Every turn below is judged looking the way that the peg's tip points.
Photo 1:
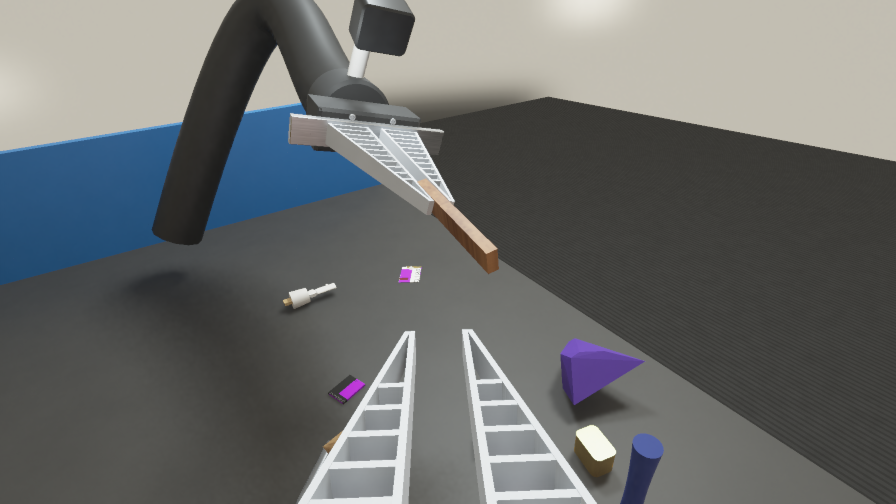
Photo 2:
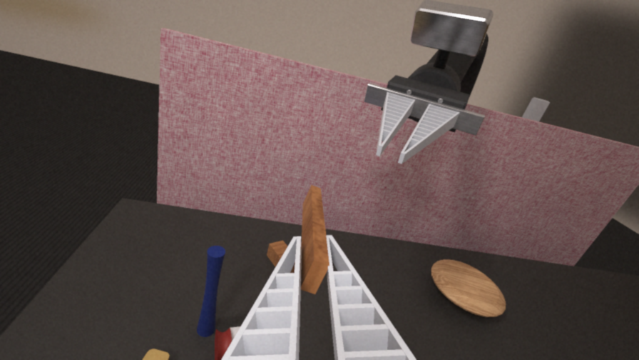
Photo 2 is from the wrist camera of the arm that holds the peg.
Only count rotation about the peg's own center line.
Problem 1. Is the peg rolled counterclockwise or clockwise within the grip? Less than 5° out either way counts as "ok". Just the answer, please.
Clockwise
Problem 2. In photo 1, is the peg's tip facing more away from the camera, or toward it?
Toward
